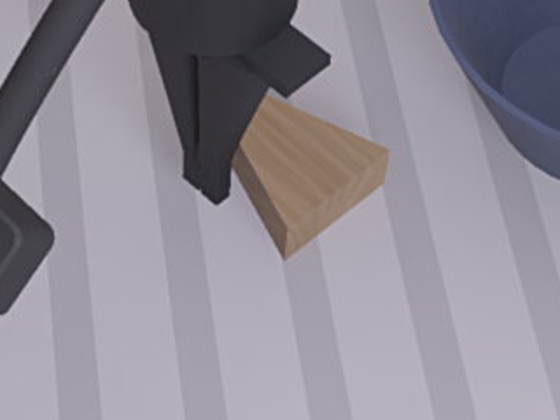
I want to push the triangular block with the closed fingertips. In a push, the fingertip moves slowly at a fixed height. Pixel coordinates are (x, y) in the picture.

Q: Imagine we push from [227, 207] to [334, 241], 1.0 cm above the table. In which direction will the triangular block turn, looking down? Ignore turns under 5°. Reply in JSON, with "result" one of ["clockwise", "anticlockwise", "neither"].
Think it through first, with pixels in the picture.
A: In the picture, it goes mostly right.
The center of mass is at [287, 162].
The push's line passes below the center of mass.
Pushing right, below the center of mass, turns it counterclockwise.
Answer: {"result": "anticlockwise"}
